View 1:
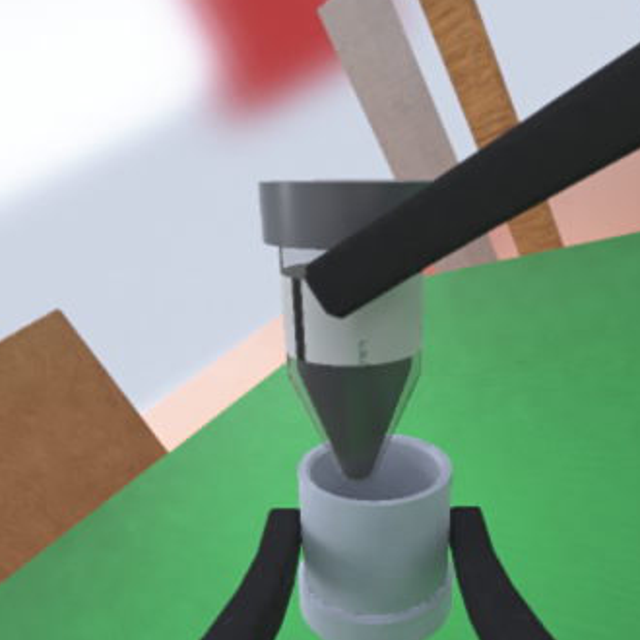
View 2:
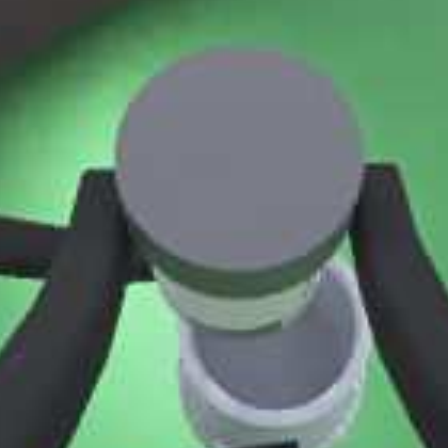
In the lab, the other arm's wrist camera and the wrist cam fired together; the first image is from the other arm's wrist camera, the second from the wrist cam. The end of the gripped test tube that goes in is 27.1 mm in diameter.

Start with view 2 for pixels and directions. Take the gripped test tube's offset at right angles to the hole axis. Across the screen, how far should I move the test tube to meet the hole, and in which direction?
6.8 mm to the right
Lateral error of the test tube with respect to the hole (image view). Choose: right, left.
Left
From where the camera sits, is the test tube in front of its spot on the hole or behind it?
behind
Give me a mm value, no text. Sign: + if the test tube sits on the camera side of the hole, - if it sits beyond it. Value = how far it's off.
-2.5
